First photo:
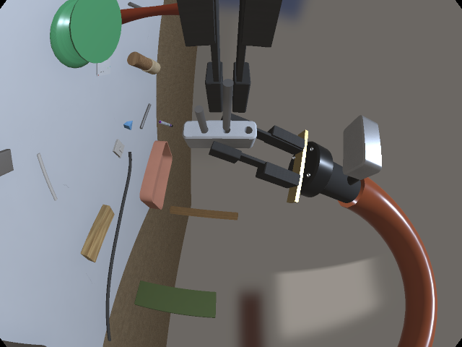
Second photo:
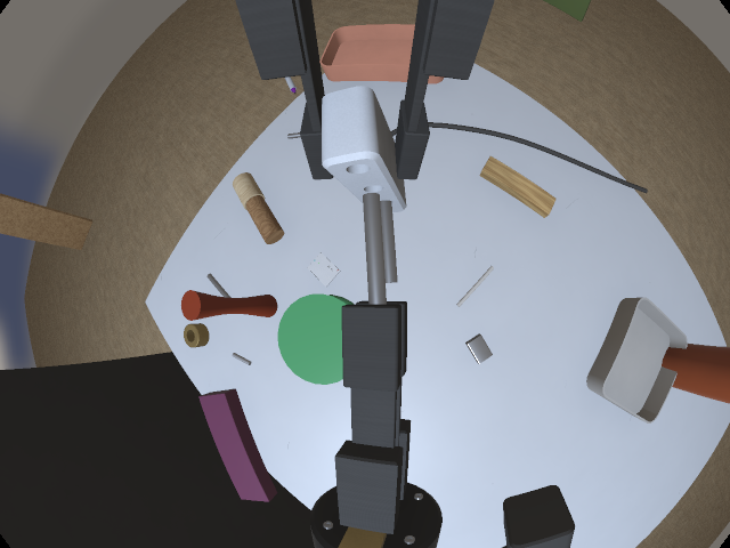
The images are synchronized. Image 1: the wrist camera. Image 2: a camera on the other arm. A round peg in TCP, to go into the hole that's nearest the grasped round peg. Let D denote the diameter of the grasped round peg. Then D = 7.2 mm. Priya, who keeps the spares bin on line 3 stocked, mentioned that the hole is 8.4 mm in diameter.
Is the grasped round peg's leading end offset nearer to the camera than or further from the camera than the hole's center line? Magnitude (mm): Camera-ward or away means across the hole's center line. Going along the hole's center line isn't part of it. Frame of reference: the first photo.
1.3 mm further
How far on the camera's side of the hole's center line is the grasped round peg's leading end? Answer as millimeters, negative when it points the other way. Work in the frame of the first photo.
-1.3
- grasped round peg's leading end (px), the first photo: [226, 127]
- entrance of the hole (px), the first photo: [226, 129]
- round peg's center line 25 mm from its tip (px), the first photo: [226, 114]
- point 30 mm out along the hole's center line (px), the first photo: [226, 114]
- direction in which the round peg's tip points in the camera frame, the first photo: [-0.04, 0.20, 0.98]
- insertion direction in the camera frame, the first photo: [-0.02, 0.20, 0.98]
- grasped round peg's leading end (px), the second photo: [371, 195]
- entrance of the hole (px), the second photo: [373, 188]
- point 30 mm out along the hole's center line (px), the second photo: [378, 258]
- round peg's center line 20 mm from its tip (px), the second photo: [374, 241]
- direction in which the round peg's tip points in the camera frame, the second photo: [-0.06, -1.00, 0.06]
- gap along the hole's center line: 2.9 mm
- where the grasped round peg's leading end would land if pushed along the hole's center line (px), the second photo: [370, 189]
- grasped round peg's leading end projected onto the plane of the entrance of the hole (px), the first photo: [226, 128]
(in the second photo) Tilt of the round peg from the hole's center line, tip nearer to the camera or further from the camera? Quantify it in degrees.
1° further
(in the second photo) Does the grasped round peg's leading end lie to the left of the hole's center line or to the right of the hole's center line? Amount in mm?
1.3 mm left
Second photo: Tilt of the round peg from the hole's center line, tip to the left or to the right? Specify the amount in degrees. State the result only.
0°
